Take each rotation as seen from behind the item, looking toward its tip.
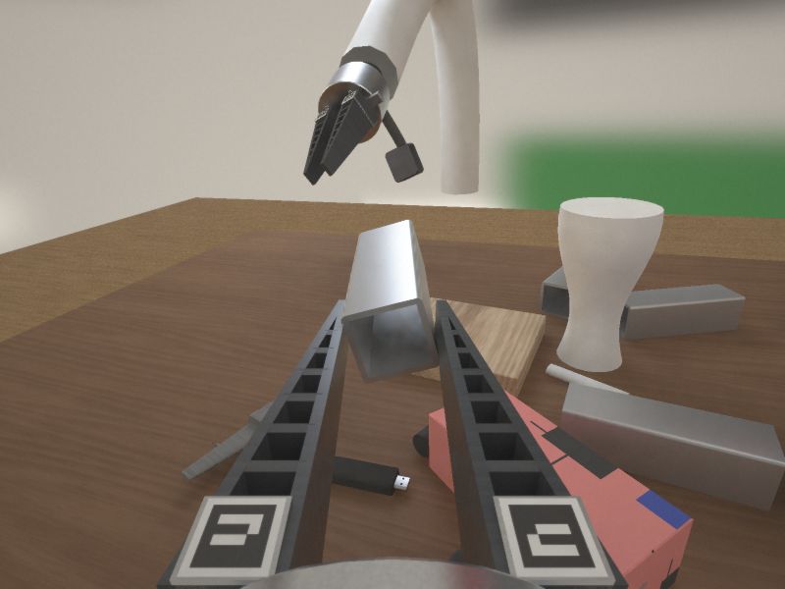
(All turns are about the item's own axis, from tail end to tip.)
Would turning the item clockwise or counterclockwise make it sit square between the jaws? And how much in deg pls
Clockwise, 16.0 degrees
